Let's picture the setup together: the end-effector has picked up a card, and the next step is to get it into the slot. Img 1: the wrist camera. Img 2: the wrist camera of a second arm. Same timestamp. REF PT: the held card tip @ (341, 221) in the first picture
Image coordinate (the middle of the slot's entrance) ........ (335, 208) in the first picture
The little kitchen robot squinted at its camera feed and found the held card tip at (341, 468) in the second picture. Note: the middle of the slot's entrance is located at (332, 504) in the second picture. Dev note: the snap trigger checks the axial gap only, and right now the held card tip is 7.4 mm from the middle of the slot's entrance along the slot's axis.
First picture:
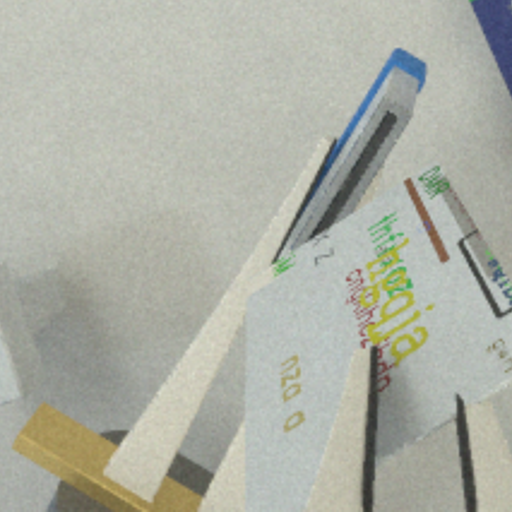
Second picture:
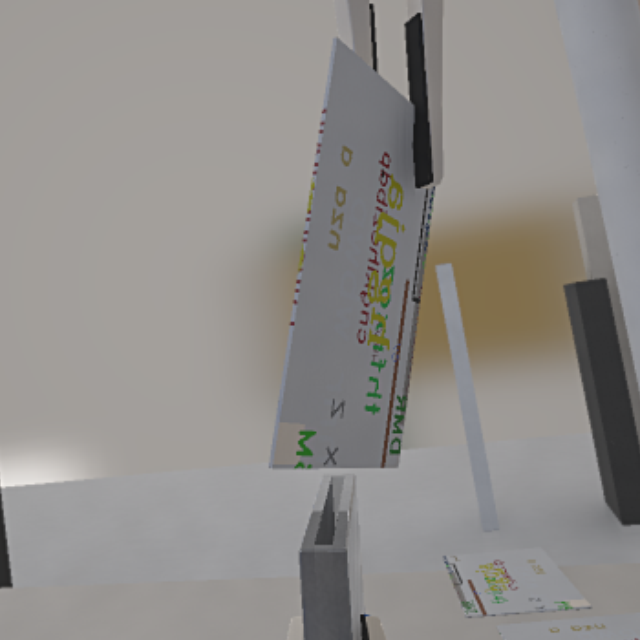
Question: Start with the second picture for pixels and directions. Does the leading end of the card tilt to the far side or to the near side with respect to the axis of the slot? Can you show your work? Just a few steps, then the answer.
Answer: If it were straight, the card would be seen about 79° from end-on
It's seen about 84° from end-on
Its back end leans 84 - 79 = 5° to the far side, so its leading end points to the near side
=> Near side

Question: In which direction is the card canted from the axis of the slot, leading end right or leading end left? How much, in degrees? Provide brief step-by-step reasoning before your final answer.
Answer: Leading end at (341, 468)
50 mm back along its center line: (373, 242)
If it were straight, that would be at (326, 238)
The difference has a component of 47.2 px right
At about 4.59 px/mm, that's 47.2 / 4.59 = 10.3 mm
Its back end leans asin(10.3 / 50) = 12° that way, so its leading end points left
=> Left, 12 degrees

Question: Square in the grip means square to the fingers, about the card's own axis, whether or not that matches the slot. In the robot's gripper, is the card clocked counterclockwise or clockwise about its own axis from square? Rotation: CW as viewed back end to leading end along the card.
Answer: Counterclockwise

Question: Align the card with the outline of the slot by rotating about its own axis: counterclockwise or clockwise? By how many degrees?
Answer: Counterclockwise, 27 degrees

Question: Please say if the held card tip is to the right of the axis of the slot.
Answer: Yes

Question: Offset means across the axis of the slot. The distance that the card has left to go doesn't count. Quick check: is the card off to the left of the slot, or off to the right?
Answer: It's off to the right.
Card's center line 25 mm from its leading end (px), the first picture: (353, 268)
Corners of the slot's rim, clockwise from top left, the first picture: (387, 110), (399, 117), (284, 301), (273, 294)
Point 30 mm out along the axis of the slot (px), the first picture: (316, 258)
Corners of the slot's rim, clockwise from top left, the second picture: (331, 476), (344, 475), (332, 544), (314, 544)
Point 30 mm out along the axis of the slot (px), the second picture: (322, 363)
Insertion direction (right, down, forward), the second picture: [0.06, 1.00, -0.06]
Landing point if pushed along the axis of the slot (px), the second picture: (344, 503)
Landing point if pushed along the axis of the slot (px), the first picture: (345, 210)

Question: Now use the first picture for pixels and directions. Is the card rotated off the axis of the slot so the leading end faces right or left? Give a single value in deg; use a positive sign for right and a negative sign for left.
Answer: -12

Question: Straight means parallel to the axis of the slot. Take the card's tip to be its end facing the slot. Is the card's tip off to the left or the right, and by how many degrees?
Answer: The left, 12°
